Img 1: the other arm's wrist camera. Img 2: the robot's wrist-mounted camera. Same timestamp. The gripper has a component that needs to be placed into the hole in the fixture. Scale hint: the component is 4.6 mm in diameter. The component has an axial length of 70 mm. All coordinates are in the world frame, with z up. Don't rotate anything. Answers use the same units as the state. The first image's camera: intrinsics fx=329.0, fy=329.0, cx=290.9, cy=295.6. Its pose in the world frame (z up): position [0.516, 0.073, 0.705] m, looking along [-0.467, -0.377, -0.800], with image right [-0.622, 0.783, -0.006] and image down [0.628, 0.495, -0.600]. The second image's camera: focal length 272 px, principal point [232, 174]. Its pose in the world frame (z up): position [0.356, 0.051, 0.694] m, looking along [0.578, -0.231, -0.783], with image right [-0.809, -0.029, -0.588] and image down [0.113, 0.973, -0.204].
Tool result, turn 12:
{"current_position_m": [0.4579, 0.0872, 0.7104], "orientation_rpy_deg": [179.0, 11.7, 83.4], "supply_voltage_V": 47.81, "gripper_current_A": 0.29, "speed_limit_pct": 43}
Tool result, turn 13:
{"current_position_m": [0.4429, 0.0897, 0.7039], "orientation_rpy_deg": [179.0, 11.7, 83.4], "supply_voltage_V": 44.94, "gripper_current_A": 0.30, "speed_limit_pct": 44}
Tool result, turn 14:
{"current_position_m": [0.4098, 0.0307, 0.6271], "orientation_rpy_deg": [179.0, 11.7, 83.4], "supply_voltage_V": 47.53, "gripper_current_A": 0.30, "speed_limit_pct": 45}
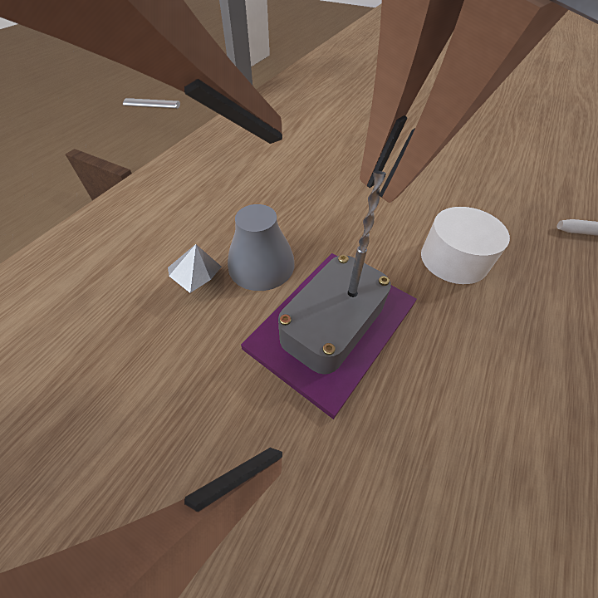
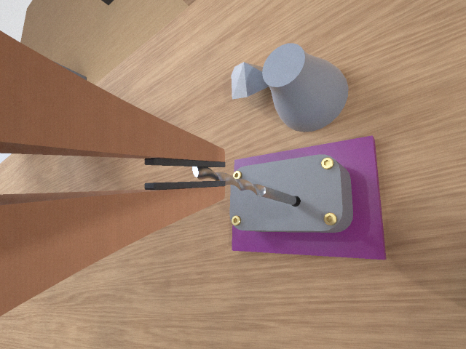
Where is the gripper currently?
[0.4098, 0.0307, 0.6271]
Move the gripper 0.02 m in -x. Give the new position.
[0.3898, 0.0307, 0.6271]
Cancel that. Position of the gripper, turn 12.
[0.4579, 0.0872, 0.7104]
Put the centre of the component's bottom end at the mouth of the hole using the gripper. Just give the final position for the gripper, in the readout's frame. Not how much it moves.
[0.4093, 0.0308, 0.6247]
